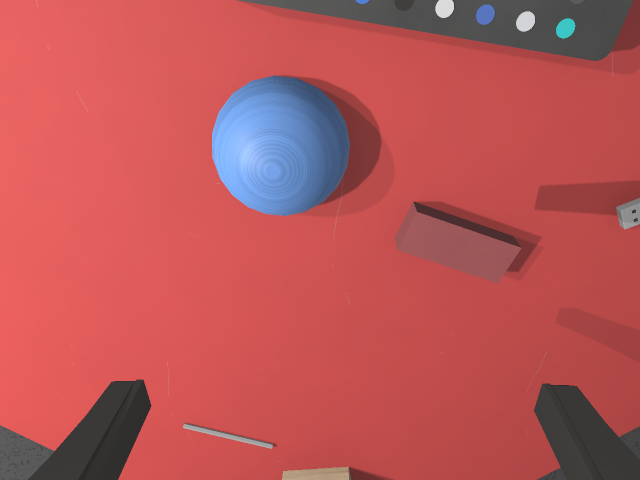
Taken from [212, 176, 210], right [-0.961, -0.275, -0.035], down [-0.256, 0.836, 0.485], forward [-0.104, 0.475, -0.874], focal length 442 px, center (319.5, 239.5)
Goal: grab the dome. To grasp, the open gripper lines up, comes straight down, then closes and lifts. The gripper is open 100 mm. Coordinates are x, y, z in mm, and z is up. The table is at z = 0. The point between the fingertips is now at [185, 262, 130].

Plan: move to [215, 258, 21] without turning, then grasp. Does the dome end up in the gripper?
No

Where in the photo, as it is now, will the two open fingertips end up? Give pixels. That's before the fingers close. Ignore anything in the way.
[171, 189] and [387, 188]
